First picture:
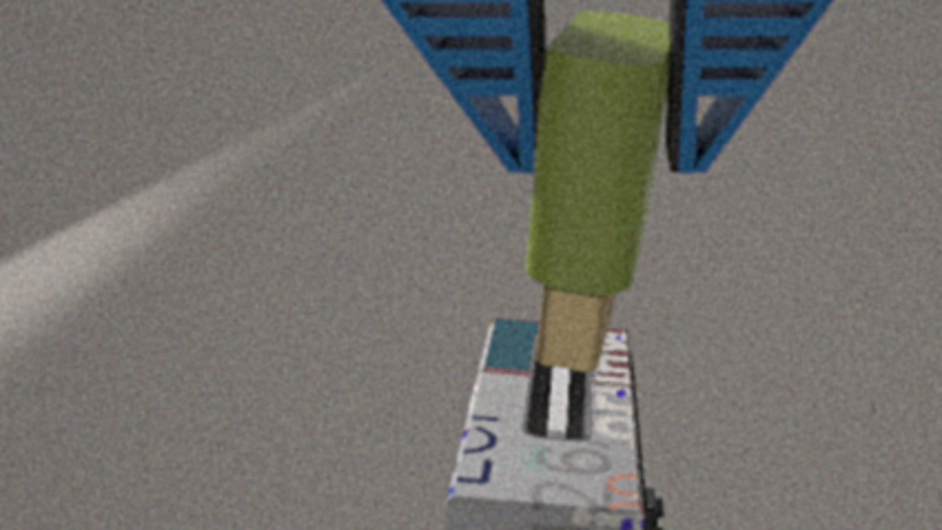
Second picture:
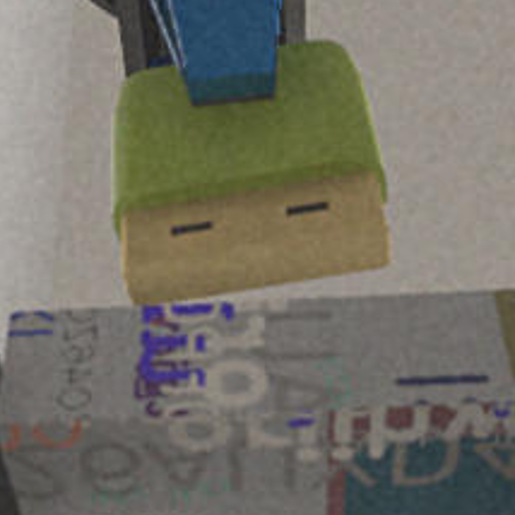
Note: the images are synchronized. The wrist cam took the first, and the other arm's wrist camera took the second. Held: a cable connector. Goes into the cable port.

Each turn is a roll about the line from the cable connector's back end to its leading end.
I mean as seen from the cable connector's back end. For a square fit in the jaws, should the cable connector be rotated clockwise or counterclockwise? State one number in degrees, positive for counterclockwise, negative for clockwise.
6
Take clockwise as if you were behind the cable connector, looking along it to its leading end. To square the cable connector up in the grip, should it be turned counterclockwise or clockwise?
Counterclockwise
